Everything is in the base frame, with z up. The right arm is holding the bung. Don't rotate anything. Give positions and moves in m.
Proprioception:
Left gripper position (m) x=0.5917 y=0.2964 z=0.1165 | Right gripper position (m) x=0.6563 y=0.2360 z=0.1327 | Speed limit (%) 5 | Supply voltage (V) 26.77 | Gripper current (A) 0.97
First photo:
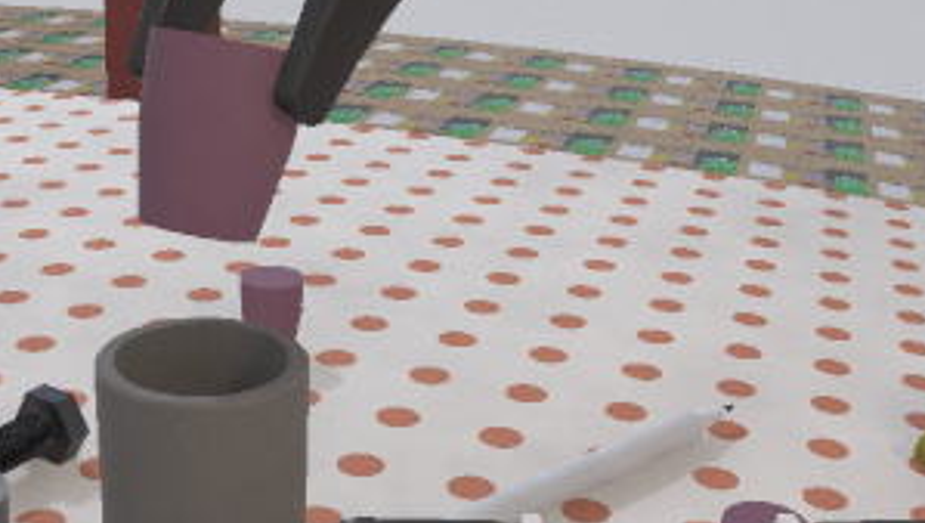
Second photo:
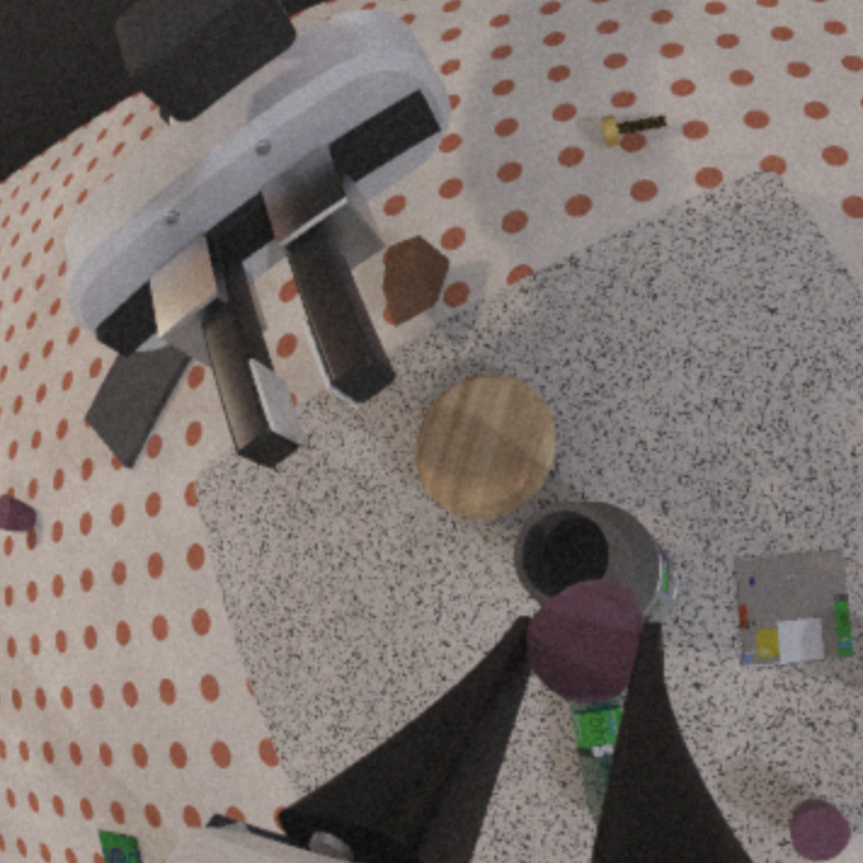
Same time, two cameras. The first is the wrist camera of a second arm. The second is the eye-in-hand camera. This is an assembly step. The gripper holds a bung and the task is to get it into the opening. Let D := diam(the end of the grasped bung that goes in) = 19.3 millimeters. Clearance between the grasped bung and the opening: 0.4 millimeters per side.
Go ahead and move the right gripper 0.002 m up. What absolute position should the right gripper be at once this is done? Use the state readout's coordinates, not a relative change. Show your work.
Now at x=0.6563 y=0.2360 z=0.1327
Move by x=0.0000 y=0.0000 z=0.0020
x: 0.6563 + 0.0000 = 0.6563
y: 0.2360 + 0.0000 = 0.2360
z: 0.1327 + 0.0020 = 0.1347
Answer: x=0.6563 y=0.2360 z=0.1347
